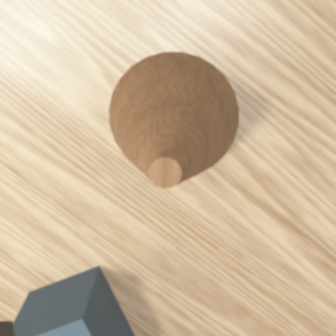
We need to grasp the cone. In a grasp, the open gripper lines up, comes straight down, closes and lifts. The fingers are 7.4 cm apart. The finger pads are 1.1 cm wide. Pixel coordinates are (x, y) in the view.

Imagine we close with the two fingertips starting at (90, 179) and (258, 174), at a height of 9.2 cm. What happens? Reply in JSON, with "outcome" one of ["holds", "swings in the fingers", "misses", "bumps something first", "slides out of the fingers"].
{"outcome": "holds"}
